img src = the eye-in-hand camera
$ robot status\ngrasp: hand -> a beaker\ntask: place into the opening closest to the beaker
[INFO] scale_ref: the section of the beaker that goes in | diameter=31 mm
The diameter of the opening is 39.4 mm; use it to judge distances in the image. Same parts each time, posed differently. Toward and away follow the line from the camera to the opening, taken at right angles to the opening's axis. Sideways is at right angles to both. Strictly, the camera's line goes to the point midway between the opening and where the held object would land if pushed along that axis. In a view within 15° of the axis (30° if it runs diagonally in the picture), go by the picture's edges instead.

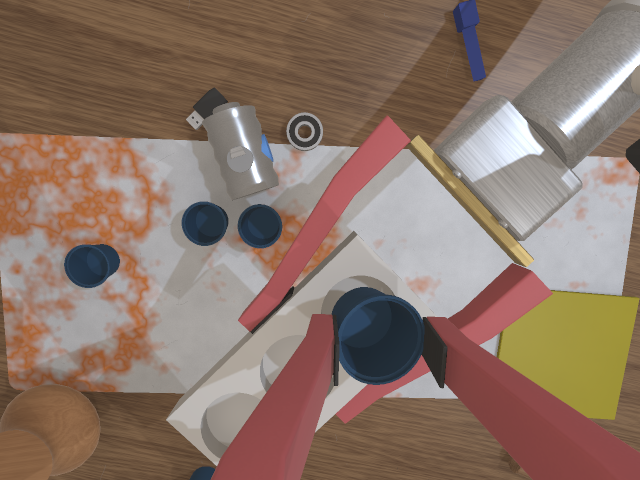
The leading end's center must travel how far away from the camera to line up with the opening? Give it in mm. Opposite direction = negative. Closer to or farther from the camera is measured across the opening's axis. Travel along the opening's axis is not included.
0.5
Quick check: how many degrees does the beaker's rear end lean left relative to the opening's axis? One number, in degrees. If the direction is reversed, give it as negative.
-9.5
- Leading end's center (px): (362, 318)
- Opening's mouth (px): (360, 314)
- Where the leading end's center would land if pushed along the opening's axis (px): (360, 313)

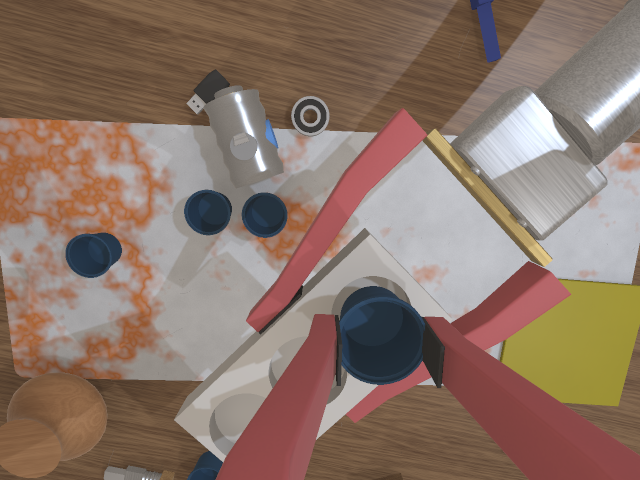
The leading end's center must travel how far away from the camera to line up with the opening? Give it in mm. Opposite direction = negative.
0.0
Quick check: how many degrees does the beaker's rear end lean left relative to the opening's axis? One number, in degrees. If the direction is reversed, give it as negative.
0.0
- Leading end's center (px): (372, 316)
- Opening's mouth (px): (371, 315)
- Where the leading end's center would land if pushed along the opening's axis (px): (371, 315)

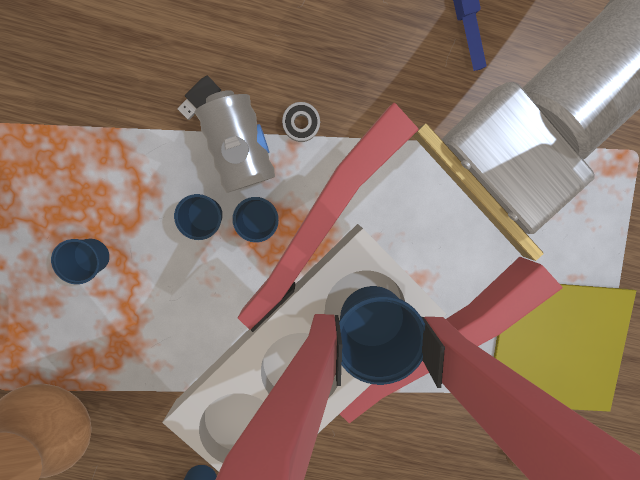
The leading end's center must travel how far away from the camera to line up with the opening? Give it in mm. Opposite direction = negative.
-4.1
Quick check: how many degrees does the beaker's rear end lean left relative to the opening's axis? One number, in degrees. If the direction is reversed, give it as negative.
2.4
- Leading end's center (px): (372, 316)
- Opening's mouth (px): (365, 310)
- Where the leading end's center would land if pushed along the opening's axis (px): (372, 316)

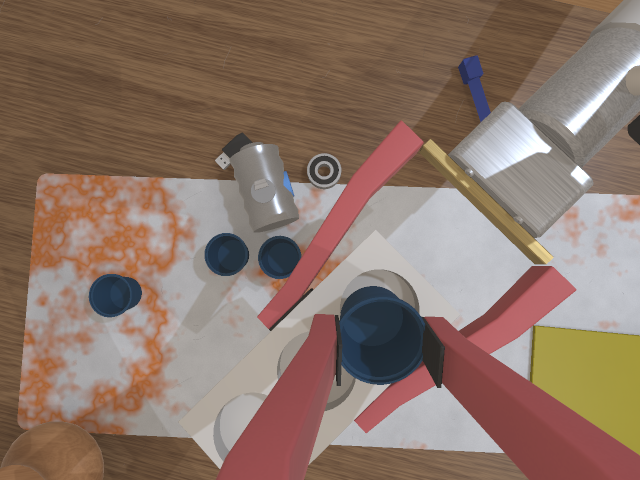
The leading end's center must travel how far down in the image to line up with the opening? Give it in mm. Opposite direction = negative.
-3.2
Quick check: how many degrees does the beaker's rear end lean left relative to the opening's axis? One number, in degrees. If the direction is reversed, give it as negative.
-2.3
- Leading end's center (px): (372, 316)
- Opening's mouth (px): (379, 309)
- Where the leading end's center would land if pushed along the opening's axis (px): (371, 315)

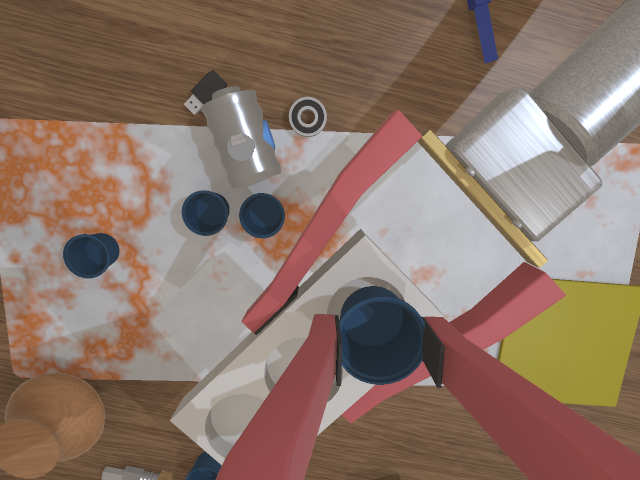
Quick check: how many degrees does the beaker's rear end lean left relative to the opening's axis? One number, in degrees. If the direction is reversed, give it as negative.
0.0
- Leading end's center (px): (372, 316)
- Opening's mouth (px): (367, 316)
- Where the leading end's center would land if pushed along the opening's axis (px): (371, 315)

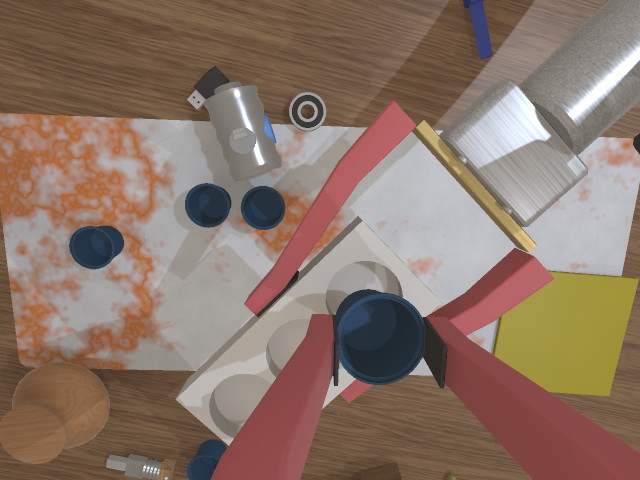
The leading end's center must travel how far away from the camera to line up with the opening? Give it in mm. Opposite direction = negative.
-6.5
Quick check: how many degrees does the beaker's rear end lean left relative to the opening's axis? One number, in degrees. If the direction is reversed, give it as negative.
-7.5
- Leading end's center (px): (366, 320)
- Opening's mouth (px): (364, 298)
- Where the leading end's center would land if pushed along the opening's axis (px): (363, 311)

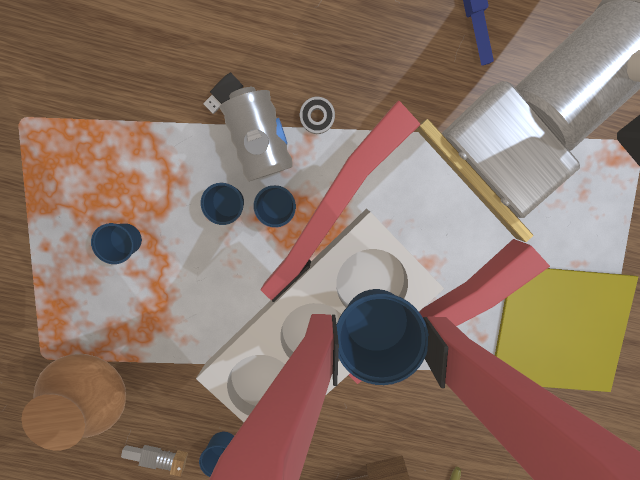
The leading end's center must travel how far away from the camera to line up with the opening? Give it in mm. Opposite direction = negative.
-8.8
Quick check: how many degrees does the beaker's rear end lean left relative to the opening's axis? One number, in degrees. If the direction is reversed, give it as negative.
1.2
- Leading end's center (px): (376, 320)
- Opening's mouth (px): (372, 284)
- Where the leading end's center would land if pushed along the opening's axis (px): (369, 301)

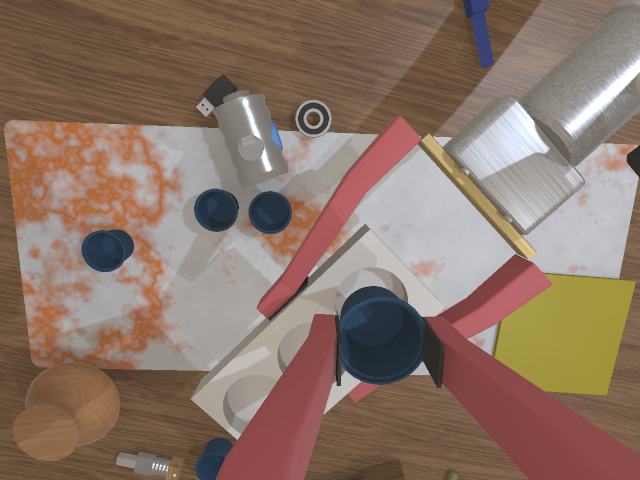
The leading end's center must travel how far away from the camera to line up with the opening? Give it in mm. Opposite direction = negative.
1.5
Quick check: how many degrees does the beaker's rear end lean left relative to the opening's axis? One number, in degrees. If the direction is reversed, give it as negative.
-0.1
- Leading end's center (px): (372, 316)
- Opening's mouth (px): (371, 303)
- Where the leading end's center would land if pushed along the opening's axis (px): (367, 301)
